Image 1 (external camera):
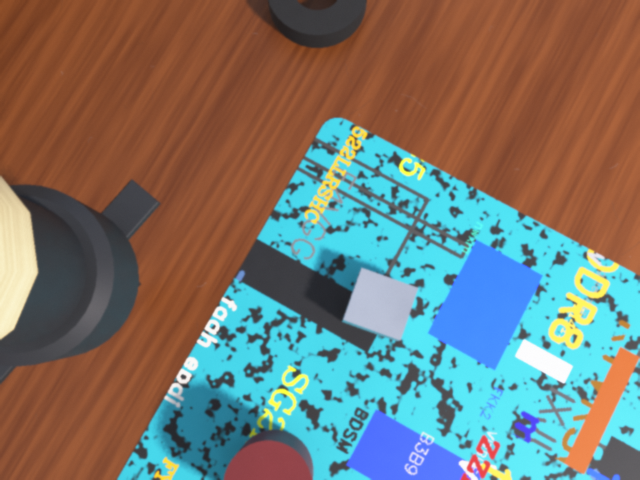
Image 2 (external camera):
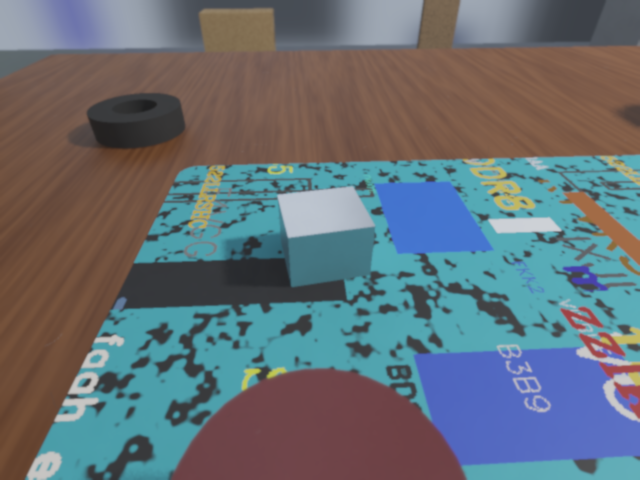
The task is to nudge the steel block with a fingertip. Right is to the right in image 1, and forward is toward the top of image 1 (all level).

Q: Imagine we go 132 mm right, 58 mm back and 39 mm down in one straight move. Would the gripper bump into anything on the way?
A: Yes.
